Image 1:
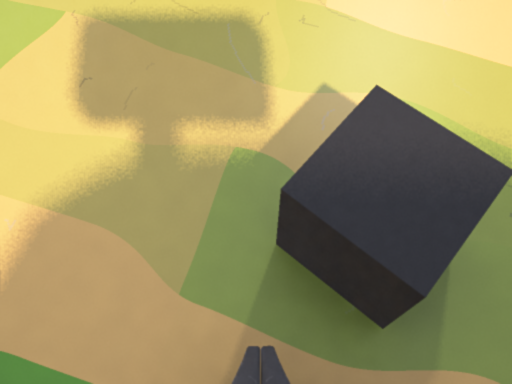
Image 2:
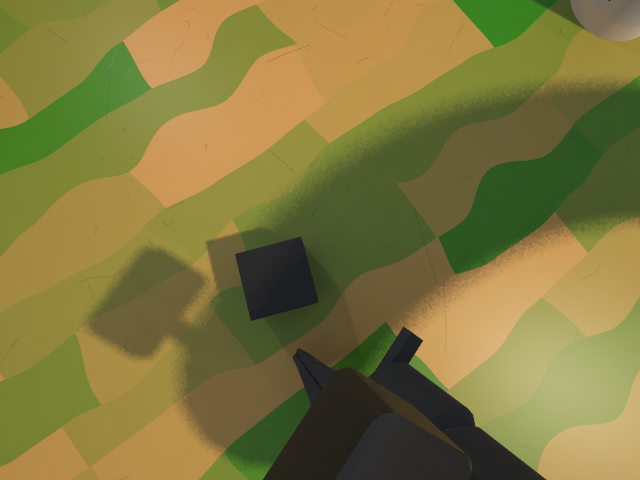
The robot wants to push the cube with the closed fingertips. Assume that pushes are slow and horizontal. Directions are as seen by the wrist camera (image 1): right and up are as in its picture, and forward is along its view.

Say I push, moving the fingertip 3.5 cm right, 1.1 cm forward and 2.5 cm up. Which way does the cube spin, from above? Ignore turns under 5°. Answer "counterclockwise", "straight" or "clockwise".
counterclockwise
